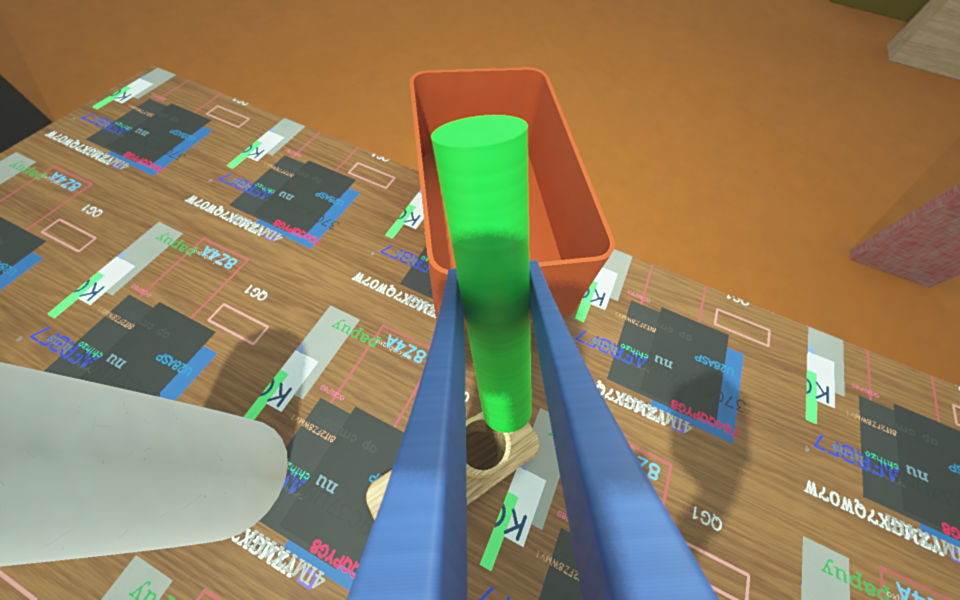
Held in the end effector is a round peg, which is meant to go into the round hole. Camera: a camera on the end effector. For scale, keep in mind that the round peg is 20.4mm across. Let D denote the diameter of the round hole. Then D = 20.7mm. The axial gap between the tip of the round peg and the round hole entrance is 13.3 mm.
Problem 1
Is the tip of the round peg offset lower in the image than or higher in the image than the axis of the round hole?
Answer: Higher
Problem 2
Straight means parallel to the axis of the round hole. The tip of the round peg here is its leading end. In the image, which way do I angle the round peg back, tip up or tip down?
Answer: Tip up
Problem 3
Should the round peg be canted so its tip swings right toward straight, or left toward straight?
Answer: Left
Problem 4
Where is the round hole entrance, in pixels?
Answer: (482, 444)
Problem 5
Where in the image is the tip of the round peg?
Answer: (506, 409)
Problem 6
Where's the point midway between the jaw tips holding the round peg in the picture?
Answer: (493, 275)
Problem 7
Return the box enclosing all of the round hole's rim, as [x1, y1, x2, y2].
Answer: [459, 419, 506, 470]
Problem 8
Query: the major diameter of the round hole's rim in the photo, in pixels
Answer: 51
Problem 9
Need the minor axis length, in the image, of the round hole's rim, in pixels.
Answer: 47
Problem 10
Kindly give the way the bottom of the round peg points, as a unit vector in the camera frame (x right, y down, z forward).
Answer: [0.10, 0.74, 0.66]
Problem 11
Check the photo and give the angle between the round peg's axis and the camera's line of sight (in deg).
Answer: 31
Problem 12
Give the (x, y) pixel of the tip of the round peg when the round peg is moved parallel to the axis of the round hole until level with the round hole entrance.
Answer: (503, 415)
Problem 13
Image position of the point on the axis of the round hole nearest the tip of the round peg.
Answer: (484, 440)
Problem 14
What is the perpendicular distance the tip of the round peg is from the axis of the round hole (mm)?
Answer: 15.2
